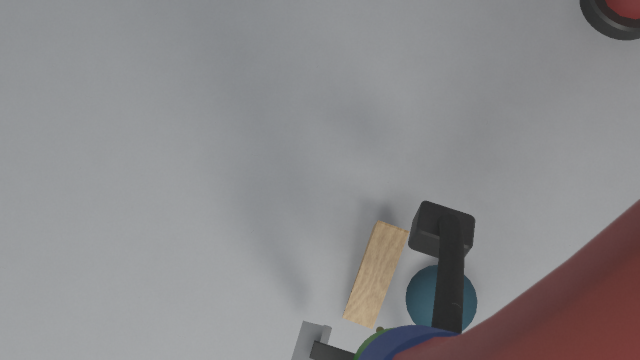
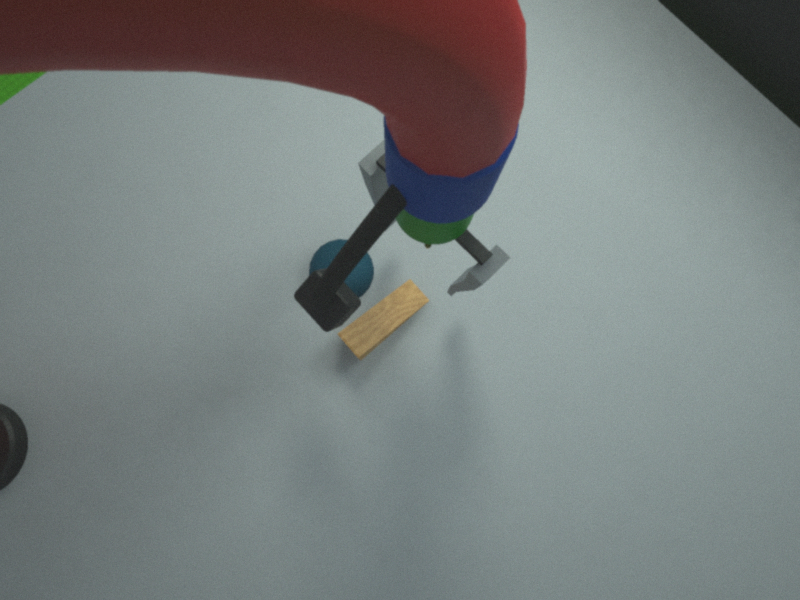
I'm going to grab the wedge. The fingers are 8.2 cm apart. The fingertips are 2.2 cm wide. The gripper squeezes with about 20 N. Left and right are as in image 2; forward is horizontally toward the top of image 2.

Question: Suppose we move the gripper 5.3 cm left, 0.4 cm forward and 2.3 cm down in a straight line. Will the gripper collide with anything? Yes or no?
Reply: No
